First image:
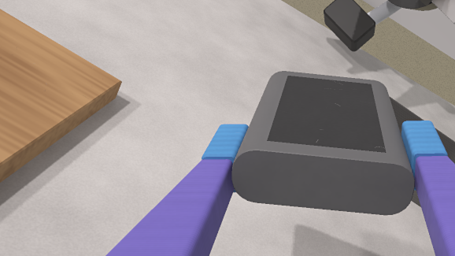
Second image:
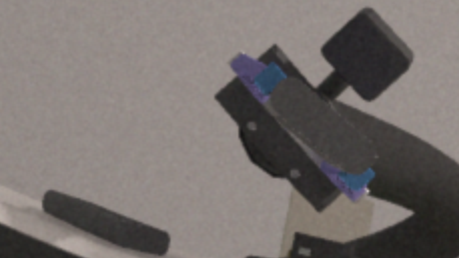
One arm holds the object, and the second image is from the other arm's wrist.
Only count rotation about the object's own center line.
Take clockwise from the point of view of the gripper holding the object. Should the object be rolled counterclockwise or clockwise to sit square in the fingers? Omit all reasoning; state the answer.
Counterclockwise
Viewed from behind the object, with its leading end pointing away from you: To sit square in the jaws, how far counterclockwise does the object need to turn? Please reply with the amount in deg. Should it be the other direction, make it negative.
7
